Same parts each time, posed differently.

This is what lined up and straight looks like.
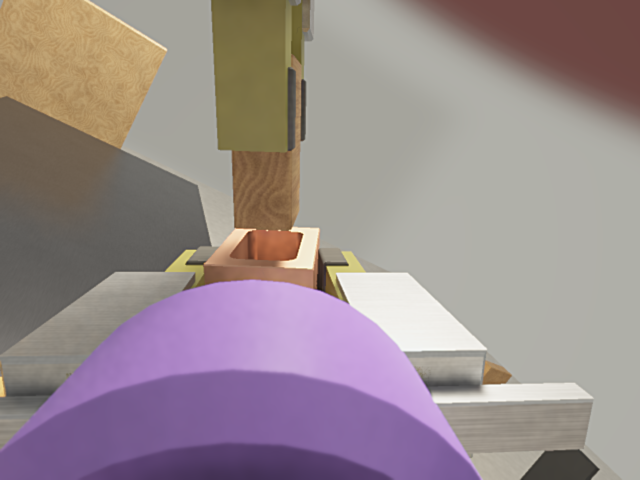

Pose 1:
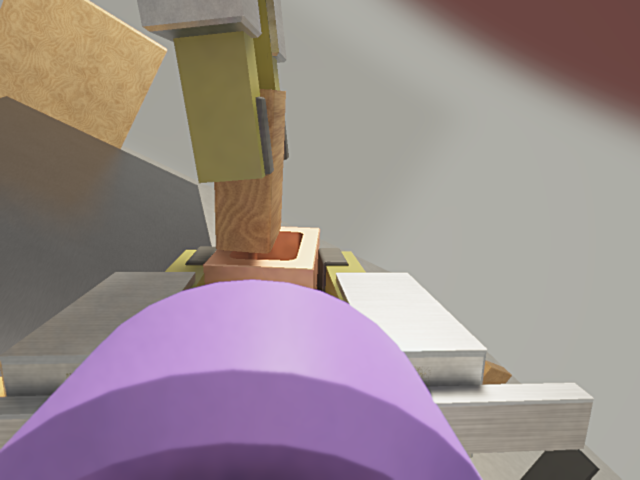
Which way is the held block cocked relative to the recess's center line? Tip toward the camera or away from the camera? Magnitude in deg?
away, 2.4°
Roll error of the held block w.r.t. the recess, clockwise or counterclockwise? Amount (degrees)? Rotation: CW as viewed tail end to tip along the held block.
0.0°
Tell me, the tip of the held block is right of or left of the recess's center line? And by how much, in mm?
left, 7 mm
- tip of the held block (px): (251,237)
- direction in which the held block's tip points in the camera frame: [-0.07, 0.94, 0.34]

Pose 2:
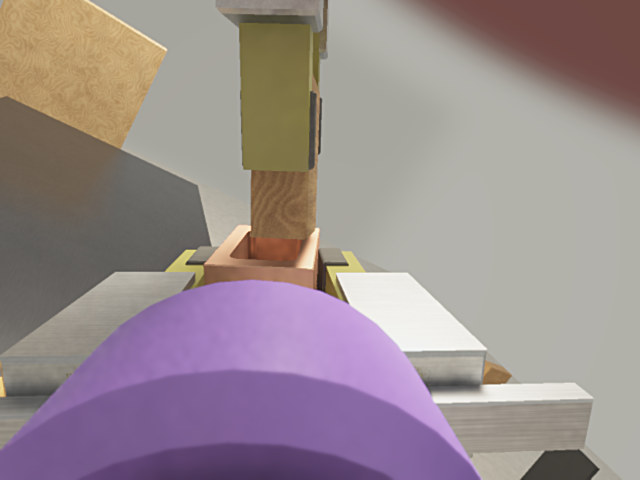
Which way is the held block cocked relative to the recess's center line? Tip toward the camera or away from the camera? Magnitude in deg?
toward, 10.1°
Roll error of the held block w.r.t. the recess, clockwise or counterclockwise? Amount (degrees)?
clockwise, 3.1°
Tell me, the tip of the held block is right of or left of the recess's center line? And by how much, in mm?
right, 6 mm
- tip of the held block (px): (285,233)
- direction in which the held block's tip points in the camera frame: [-0.03, 0.99, 0.13]

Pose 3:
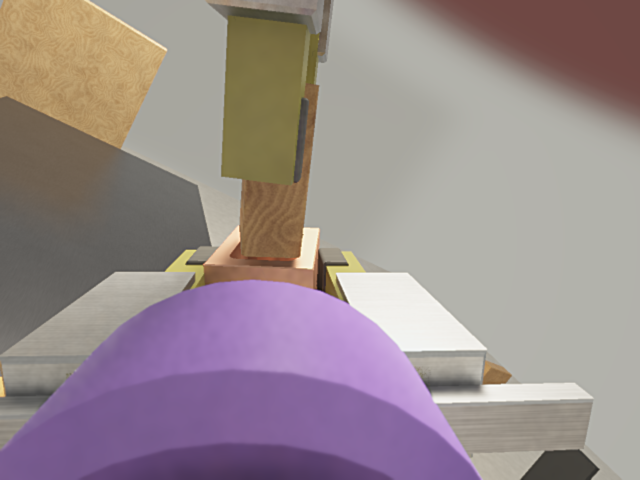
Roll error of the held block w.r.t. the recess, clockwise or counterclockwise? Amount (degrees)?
counterclockwise, 14.8°
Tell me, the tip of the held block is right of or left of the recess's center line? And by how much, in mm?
left, 1 mm
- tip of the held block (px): (267,241)
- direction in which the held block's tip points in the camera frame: [-0.12, 0.95, 0.30]

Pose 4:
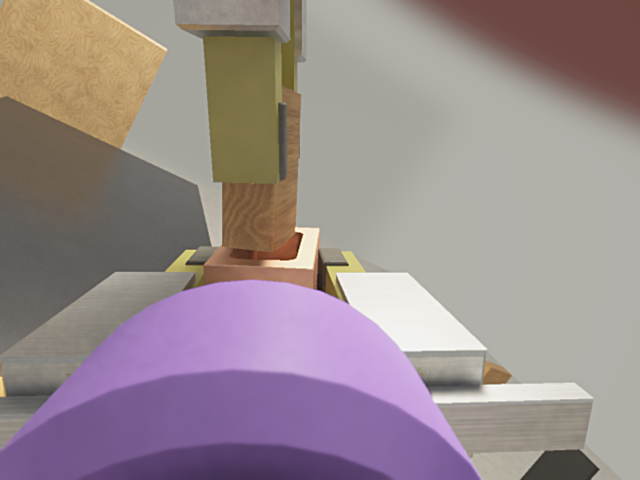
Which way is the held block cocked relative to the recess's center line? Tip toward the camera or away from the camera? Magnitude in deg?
toward, 2.7°
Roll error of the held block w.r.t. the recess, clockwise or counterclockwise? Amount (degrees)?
clockwise, 8.3°
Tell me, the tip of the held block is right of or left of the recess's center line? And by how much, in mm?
left, 3 mm
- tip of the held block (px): (261,238)
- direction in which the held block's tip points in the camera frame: [-0.06, 0.97, 0.25]

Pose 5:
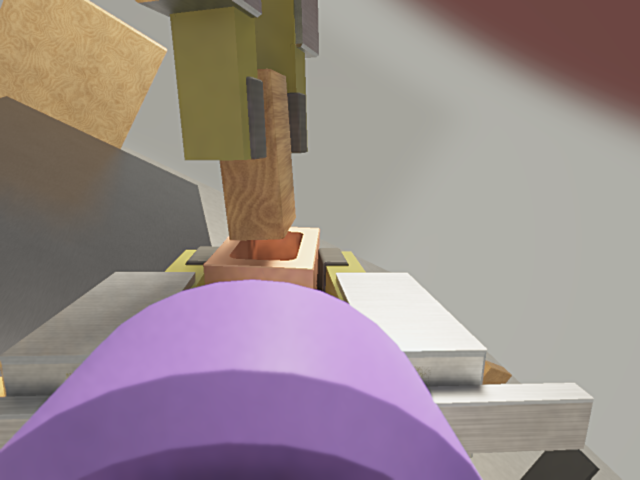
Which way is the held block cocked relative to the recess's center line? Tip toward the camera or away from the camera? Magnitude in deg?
toward, 0.7°
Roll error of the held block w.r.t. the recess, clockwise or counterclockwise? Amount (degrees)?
clockwise, 2.5°
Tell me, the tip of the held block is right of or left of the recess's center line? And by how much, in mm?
left, 2 mm
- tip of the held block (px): (265,227)
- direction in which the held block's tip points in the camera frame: [0.05, 0.95, 0.30]

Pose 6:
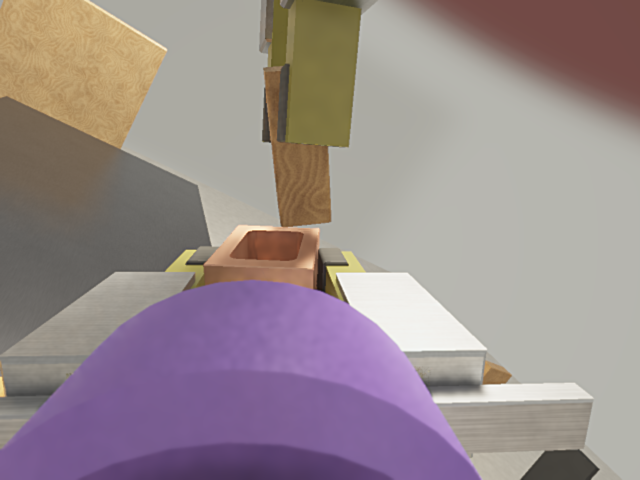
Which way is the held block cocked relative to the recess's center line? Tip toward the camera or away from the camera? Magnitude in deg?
away, 8.1°
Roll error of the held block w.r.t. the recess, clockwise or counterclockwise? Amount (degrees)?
counterclockwise, 10.6°
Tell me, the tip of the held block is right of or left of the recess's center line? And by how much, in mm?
right, 12 mm
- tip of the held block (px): (302,210)
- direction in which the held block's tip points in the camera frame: [0.05, 0.90, 0.44]
